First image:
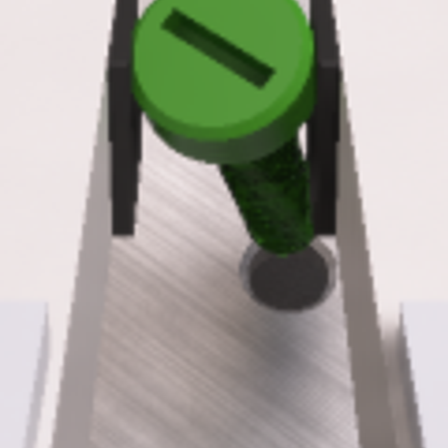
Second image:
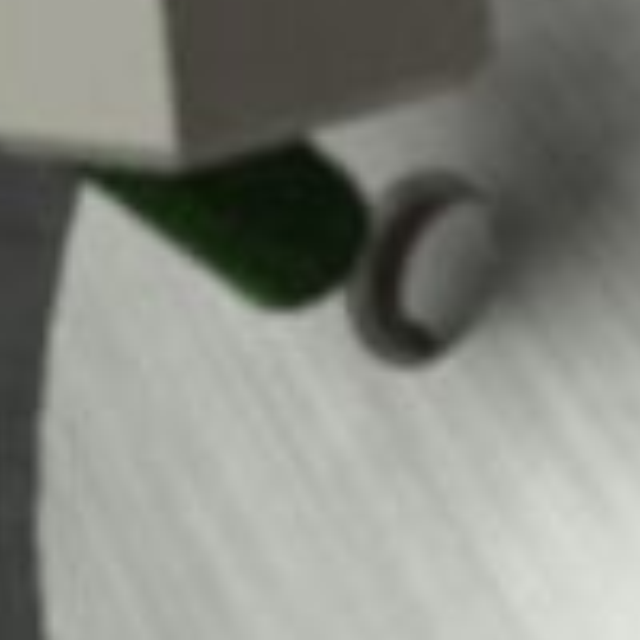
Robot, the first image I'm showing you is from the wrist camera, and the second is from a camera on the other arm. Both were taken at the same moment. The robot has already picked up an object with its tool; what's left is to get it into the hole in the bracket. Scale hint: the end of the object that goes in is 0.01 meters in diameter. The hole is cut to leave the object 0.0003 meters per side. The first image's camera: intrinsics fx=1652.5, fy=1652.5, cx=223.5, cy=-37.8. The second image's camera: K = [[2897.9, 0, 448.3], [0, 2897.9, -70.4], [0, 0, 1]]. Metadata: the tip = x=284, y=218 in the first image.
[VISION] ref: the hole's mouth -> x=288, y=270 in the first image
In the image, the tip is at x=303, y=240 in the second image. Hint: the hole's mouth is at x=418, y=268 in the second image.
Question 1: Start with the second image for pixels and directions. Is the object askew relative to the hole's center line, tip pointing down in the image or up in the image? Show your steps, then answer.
Tip at x=303, y=240
10 mm back along its center line: x=217, y=172
If it were straight, that would be at x=184, y=206
The difference has a component of 41.6 px up in the image
At about 17.6 px/mm, that's 41.6 / 17.6 = 2.4 mm
Its rear end leans asin(2.4 / 10) = 14° that way, so its tip points down in the image
Answer: Down
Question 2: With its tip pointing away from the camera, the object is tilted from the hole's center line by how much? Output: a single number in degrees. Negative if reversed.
9
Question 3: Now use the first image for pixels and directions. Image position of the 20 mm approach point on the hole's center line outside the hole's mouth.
x=293, y=182
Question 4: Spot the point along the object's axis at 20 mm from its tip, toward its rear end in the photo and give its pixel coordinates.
x=260, y=158
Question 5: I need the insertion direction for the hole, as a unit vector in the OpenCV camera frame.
[0.00, 0.67, 0.74]
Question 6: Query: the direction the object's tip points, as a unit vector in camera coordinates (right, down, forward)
[0.17, 0.48, 0.86]
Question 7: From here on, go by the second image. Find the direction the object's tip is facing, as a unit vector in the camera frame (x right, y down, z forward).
[0.45, 0.47, 0.76]
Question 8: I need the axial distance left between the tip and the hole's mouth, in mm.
11.4
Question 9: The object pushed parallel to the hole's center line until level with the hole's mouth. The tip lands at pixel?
x=427, y=276
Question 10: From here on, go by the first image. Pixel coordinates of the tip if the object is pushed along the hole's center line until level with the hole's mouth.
x=282, y=267
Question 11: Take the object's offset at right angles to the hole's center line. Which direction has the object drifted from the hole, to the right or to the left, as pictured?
It has drifted to the left.
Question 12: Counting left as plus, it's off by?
0.9 mm
